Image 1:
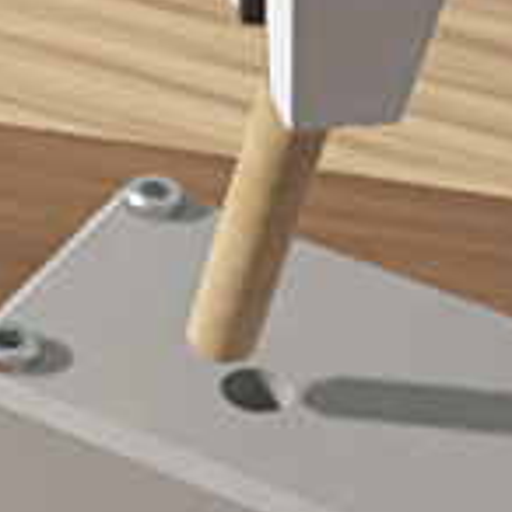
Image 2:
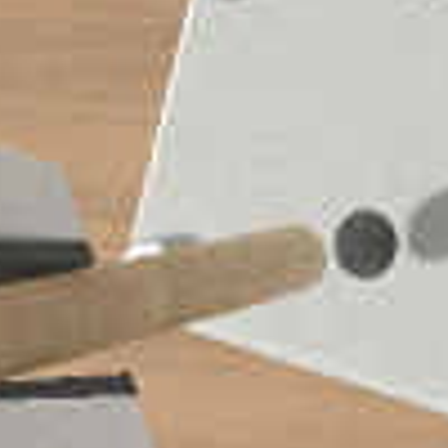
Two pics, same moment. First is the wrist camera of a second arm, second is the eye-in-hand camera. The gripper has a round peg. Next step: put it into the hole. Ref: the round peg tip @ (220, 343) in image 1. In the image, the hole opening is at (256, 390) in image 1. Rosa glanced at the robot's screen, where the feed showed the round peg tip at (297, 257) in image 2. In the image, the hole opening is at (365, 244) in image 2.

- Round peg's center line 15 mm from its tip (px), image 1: (254, 237)
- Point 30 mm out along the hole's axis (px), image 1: (305, 139)
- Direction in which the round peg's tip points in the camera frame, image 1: [-0.15, 0.62, 0.77]
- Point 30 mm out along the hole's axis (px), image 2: (190, 231)
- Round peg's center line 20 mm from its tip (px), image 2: (197, 282)
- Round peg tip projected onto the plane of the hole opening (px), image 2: (329, 258)
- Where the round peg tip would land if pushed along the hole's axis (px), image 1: (212, 390)
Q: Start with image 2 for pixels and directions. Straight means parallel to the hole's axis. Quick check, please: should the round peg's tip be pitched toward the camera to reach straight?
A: Yes
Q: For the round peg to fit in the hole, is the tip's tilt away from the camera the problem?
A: Yes
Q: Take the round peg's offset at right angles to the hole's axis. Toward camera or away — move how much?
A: 4.2 mm toward the camera.
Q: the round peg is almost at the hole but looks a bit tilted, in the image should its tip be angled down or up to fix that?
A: its tip should be angled down.
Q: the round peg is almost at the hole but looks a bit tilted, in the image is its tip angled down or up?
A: its tip is angled up.
